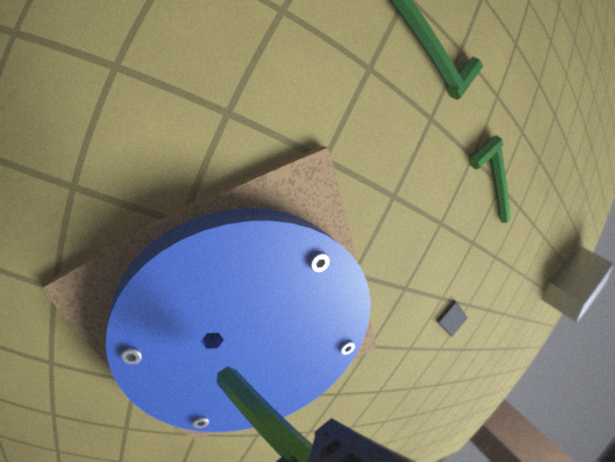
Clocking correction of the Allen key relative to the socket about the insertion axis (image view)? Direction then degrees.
CW 23.6 deg

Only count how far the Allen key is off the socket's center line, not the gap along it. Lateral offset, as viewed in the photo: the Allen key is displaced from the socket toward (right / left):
Right

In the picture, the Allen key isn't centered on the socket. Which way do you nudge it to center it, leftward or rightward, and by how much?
Leftward, 1 mm

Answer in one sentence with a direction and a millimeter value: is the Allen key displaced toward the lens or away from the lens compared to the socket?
It is displaced 3 mm away from the lens.

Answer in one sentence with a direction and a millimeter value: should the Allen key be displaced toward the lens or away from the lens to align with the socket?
It should be displaced 3 mm toward the lens.

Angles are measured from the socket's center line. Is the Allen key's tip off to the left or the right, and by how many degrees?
The left, 15.6°

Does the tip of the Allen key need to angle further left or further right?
Further right

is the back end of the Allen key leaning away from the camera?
no

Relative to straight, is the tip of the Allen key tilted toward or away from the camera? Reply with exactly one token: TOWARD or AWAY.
AWAY
